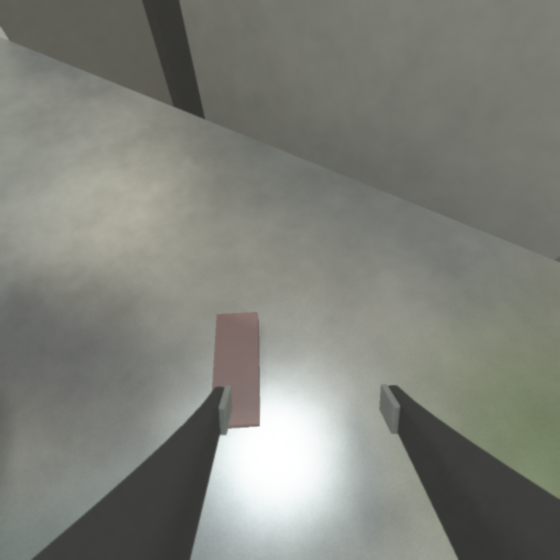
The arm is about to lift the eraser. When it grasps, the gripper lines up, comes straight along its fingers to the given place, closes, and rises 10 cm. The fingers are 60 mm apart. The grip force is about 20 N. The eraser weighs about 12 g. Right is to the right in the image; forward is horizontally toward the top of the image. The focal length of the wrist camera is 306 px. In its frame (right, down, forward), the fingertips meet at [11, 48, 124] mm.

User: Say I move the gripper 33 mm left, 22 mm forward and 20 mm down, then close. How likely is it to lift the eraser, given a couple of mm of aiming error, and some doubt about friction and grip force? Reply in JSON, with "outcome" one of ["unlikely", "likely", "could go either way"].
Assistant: {"outcome": "likely"}

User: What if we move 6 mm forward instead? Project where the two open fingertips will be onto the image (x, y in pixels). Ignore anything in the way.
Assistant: [233, 383] and [377, 382]

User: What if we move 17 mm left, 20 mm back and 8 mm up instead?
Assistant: [175, 455] and [346, 453]

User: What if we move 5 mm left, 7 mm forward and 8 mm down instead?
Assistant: [223, 385] and [360, 384]
